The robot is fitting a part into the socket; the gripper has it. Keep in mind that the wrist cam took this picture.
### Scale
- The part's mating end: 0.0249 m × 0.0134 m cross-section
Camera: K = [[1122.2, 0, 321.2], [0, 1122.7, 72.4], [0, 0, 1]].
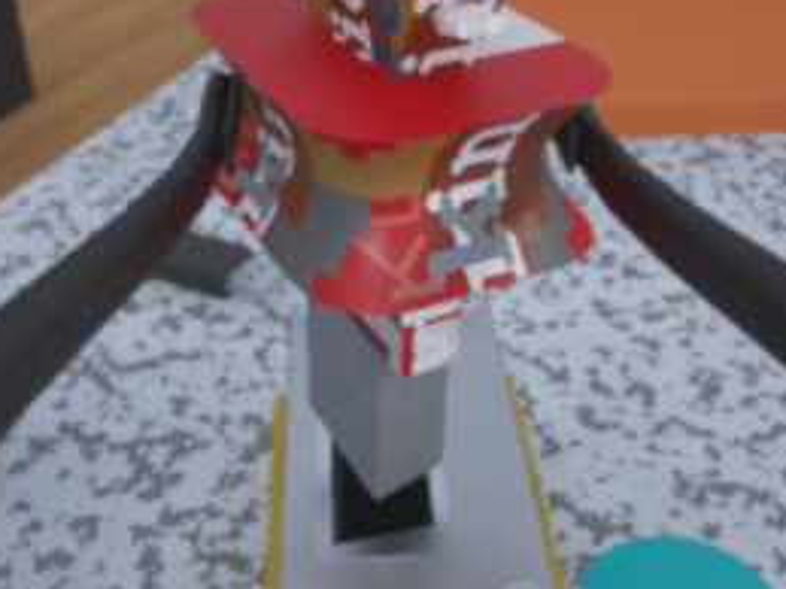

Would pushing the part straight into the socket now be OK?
No. Tilt the part's upper end 5 deg to the left, pivoting on its lower end. Twist it 26 deg clockwise, as seen from its upper end. Then push it straight in.
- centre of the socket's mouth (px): (380, 476)
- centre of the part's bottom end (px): (376, 439)
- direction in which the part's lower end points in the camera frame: [0.00, 0.92, 0.40]
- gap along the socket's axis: 8 mm
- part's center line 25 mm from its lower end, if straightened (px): (366, 314)
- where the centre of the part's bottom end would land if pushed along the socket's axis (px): (379, 474)
